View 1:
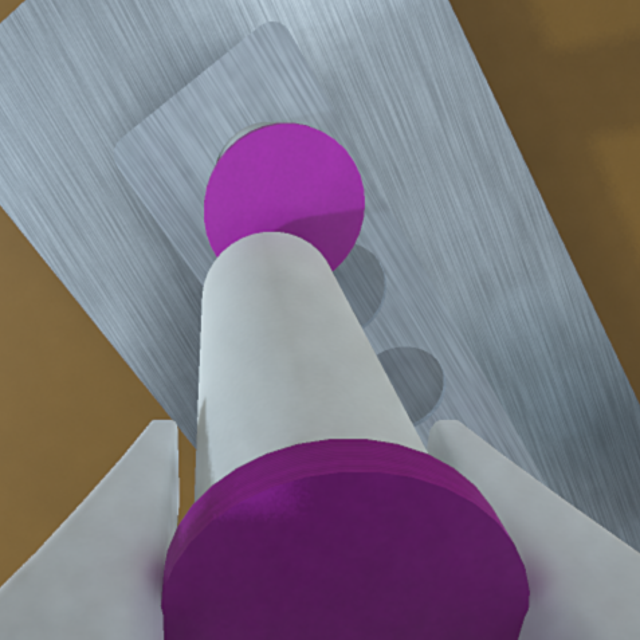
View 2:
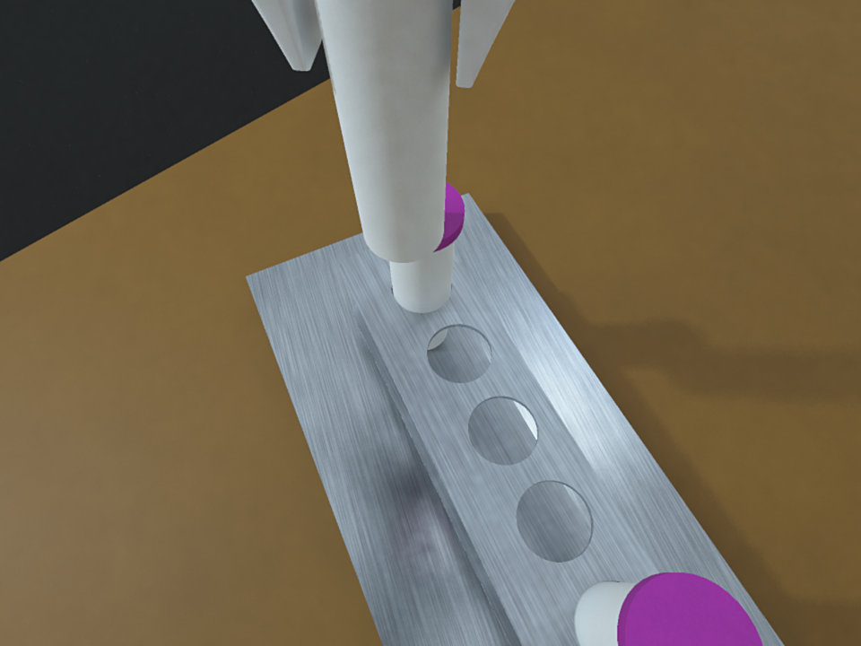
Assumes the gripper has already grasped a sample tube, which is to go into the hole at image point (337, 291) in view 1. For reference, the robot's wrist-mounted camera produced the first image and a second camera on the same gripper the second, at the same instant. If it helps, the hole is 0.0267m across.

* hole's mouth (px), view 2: (459, 352)
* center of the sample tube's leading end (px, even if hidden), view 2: (403, 231)
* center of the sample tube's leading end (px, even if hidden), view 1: (268, 297)
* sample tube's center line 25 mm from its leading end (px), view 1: (278, 345)
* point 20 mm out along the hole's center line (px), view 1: (349, 313)

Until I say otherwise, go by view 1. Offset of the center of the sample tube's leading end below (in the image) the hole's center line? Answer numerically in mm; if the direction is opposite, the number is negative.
-13.7

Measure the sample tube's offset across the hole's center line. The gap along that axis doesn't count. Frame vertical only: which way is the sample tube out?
Toward the top
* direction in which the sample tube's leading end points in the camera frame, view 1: [0.03, -0.49, 0.87]
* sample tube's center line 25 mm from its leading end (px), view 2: (399, 174)
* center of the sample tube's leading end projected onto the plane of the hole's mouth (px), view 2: (409, 315)
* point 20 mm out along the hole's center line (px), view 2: (462, 330)
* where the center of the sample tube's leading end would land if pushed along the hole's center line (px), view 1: (253, 240)

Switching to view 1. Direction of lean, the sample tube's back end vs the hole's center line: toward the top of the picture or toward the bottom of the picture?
down

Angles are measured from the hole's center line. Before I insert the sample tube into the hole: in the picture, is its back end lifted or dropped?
Dropped
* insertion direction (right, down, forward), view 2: [0.00, 0.46, 0.89]
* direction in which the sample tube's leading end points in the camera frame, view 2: [0.01, 0.43, 0.90]
